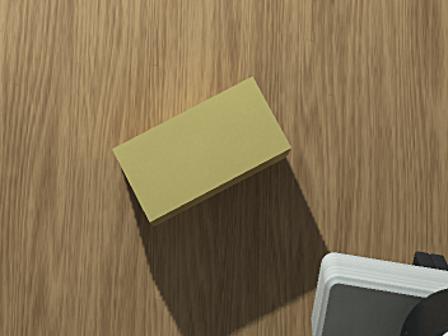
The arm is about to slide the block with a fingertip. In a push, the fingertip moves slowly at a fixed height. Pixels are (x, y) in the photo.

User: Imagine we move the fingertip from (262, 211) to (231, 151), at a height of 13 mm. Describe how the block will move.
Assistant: It slides, and turns counterclockwise by about 25° (seen from above).
